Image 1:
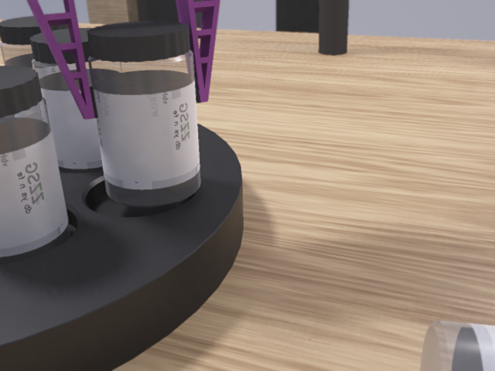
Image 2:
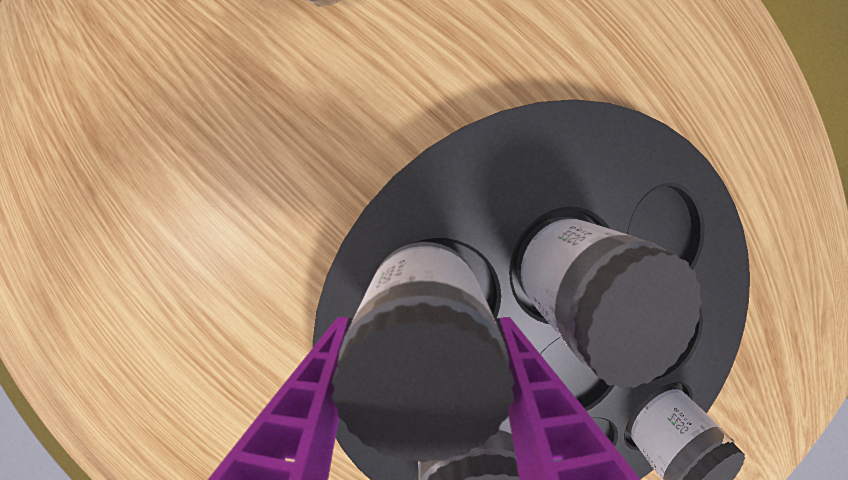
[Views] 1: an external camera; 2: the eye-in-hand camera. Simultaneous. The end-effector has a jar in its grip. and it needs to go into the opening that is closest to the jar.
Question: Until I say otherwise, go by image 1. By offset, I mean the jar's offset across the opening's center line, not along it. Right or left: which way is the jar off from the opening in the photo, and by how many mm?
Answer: Right, 8.1 mm
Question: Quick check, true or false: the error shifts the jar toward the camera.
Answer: True
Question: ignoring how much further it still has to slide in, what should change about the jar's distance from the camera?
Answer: make it farther
